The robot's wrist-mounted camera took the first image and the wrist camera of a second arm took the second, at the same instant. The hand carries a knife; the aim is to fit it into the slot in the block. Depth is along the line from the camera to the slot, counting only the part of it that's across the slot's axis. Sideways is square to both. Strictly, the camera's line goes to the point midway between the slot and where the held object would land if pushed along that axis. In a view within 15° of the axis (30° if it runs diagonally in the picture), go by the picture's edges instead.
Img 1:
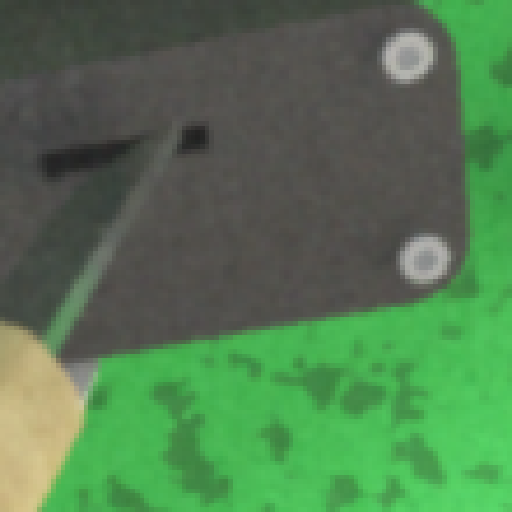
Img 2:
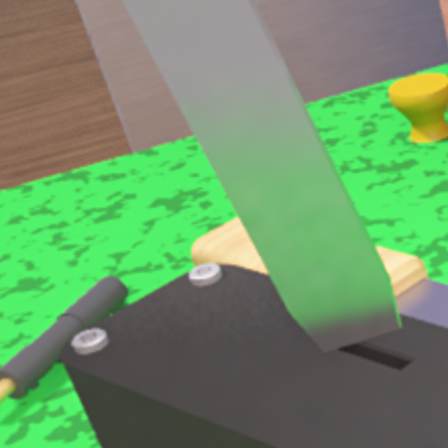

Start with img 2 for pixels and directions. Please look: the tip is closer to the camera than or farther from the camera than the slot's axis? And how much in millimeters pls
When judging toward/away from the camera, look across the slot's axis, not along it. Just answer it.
0.0 mm
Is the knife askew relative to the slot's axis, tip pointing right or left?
Right
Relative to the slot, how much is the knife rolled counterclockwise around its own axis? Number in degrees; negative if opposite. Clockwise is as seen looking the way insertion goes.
30
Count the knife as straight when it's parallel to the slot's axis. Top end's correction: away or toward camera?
toward
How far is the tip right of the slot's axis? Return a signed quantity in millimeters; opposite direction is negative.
0.2
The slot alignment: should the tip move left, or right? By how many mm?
0.2 mm left
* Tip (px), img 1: [127, 155]
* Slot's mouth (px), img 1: [125, 152]
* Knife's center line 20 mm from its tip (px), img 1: [86, 219]
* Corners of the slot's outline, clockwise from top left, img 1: [43, 156], [205, 125], [208, 148], [46, 178]
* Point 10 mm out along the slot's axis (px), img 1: [135, 178]
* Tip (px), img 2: [362, 339]
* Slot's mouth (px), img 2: [364, 350]
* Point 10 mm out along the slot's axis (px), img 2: [348, 295]
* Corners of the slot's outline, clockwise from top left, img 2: [319, 341], [331, 333], [412, 359], [400, 367]
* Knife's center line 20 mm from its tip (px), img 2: [303, 223]
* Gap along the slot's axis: 1.9 mm
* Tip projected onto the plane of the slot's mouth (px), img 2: [365, 349]
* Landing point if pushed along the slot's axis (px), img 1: [125, 151]
